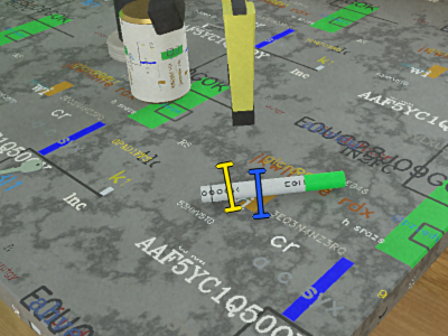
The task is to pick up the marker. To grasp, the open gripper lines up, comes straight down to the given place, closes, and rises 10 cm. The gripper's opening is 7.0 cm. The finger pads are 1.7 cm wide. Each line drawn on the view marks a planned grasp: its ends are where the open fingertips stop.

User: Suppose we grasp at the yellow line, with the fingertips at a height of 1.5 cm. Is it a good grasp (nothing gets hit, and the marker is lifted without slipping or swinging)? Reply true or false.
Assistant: false
